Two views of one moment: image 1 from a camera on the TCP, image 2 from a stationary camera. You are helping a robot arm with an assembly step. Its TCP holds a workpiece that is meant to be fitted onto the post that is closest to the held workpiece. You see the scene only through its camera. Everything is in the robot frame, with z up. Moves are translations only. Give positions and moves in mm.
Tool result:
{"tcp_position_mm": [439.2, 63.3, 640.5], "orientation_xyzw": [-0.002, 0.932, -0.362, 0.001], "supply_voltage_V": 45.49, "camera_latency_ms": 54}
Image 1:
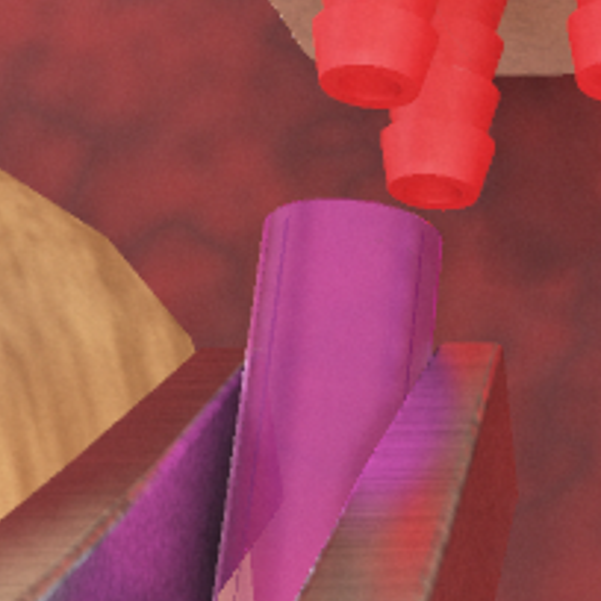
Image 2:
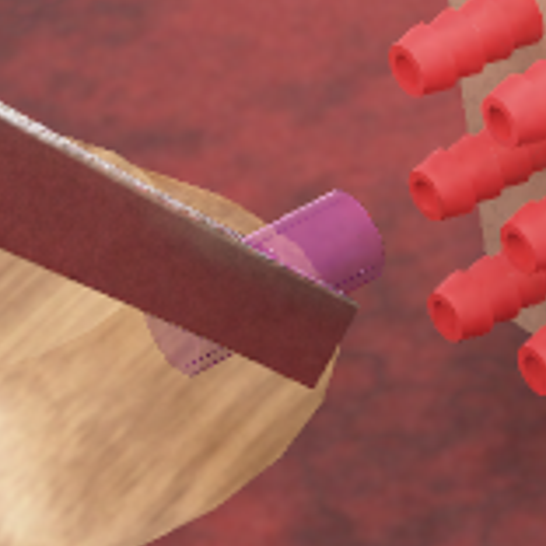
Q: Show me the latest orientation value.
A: [-0.002, 0.932, -0.362, 0.001]
